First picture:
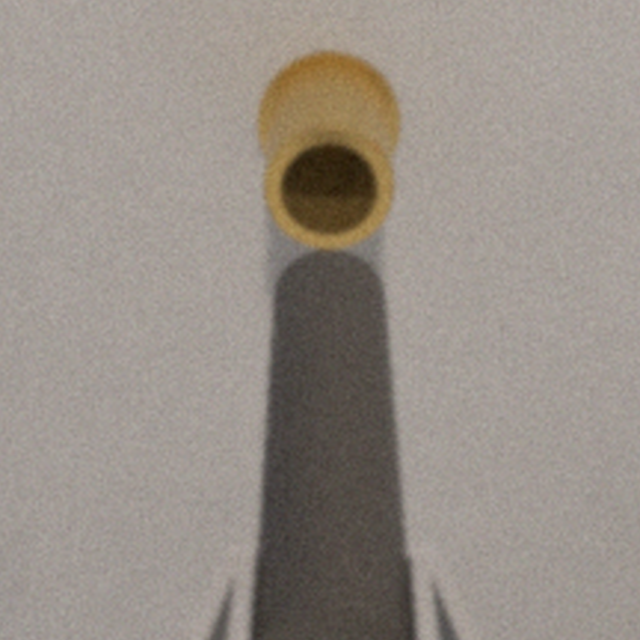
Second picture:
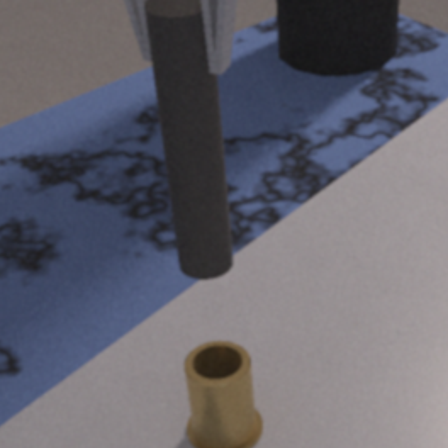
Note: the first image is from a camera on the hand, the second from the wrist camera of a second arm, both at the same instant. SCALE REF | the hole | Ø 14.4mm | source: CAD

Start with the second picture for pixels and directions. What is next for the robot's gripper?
It's lined up and straight, so guide it straight in.
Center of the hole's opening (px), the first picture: [329, 190]
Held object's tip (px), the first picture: [329, 300]
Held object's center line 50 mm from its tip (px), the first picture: [332, 545]
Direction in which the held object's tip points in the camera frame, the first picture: [-0.01, -0.54, 0.84]
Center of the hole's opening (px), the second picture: [217, 362]
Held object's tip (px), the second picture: [206, 263]
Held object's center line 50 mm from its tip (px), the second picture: [186, 81]
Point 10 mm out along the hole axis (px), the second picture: [214, 335]
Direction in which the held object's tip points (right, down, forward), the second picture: [0.03, 0.71, 0.70]
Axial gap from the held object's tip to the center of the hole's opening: 34.7 mm
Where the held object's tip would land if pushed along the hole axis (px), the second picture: [217, 361]
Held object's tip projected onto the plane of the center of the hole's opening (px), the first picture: [329, 189]
